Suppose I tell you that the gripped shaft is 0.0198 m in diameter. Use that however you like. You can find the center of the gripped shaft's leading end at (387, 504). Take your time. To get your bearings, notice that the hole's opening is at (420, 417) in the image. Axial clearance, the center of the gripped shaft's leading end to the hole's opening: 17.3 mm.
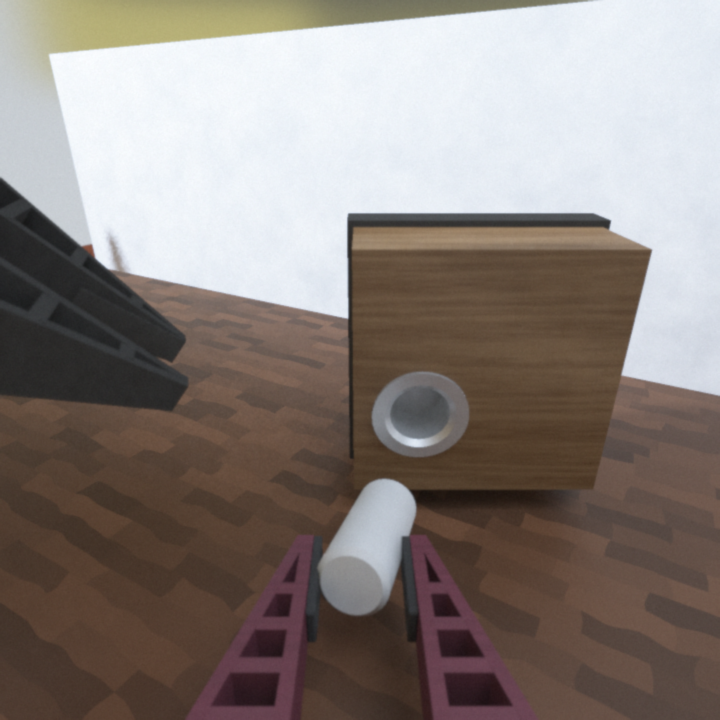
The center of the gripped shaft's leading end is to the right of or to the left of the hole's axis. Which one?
Left
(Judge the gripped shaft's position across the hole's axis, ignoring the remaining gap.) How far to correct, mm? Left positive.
-15.0 mm
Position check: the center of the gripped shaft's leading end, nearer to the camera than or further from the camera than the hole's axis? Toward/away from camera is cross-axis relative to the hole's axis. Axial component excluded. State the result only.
Further
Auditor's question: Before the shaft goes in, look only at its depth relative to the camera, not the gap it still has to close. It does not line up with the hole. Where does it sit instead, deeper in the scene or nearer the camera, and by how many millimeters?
Deeper in the scene, 22.4 mm
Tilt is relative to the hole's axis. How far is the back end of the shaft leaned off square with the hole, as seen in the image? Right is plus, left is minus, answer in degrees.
-12°
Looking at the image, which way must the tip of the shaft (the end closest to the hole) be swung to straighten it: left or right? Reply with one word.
left
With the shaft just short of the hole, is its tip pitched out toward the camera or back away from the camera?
Back away from the camera
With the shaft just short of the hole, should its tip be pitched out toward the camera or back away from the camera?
Out toward the camera
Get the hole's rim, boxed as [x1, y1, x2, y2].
[390, 390, 450, 442]
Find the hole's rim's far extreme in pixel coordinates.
(423, 442)
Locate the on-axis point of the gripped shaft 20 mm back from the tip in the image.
(374, 533)
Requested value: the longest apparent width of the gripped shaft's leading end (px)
49
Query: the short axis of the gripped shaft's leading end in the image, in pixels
43
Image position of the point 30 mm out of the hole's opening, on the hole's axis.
(431, 469)
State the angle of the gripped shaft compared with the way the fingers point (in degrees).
21
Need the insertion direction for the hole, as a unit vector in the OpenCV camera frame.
[0.00, -0.43, 0.90]
